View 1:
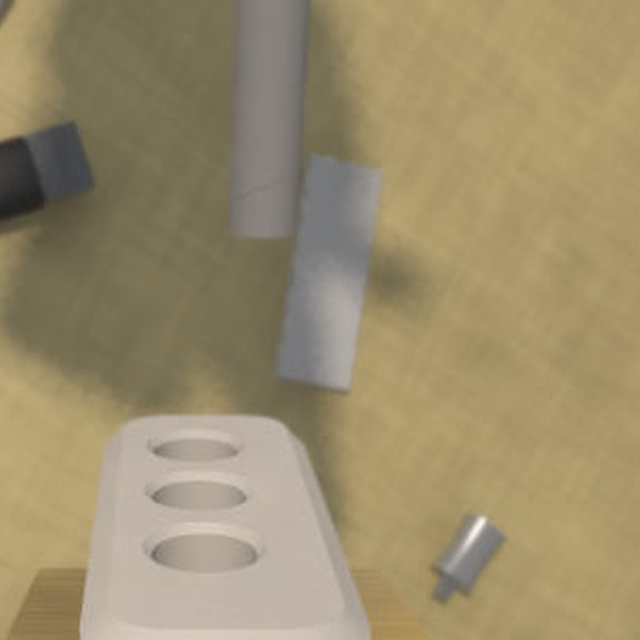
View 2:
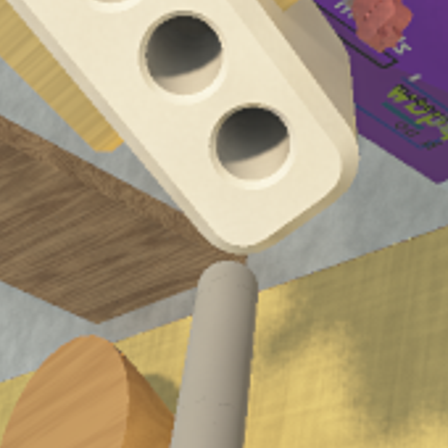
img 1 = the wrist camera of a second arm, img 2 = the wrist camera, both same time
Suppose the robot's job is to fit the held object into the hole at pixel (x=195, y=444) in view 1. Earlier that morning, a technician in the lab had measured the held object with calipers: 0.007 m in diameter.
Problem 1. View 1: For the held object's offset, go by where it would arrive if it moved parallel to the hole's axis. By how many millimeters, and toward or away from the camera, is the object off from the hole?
5.4 mm away from the camera.

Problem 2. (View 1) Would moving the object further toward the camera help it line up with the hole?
Yes

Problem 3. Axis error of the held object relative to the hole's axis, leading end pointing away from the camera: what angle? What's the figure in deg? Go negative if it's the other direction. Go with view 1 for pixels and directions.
2

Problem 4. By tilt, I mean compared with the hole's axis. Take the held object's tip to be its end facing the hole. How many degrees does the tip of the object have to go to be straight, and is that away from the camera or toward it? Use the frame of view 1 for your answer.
2°, toward the camera
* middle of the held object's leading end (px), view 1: x=262, y=231
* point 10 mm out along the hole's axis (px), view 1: x=196, y=352
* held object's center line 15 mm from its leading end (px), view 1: x=269, y=68
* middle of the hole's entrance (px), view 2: x=252, y=147
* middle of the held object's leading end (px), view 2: x=228, y=289
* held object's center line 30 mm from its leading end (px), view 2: x=210, y=425
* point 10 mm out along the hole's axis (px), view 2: x=251, y=180
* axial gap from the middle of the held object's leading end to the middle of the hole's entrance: 21.3 mm
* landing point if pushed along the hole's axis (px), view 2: x=233, y=210
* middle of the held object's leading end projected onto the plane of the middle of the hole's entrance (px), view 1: x=254, y=430
